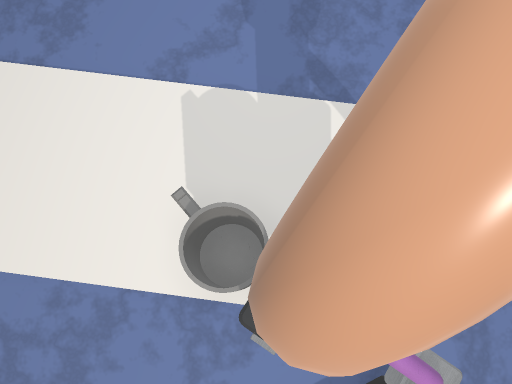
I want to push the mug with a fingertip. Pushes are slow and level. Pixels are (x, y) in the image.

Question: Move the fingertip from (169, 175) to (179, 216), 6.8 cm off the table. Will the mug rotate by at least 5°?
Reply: Yes
